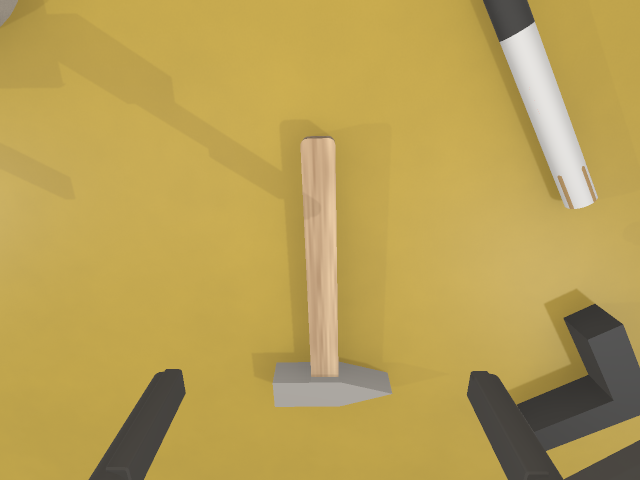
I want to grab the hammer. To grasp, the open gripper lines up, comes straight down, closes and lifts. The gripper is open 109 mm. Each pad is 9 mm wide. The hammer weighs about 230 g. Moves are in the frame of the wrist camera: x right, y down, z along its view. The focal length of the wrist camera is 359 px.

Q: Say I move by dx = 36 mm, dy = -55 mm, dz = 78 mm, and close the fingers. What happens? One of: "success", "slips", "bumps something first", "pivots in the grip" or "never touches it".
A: pivots in the grip

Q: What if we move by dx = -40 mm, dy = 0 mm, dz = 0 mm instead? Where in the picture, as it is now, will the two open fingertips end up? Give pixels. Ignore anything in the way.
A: (79, 381) and (362, 383)

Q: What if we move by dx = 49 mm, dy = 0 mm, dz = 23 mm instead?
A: (313, 361) and (557, 362)
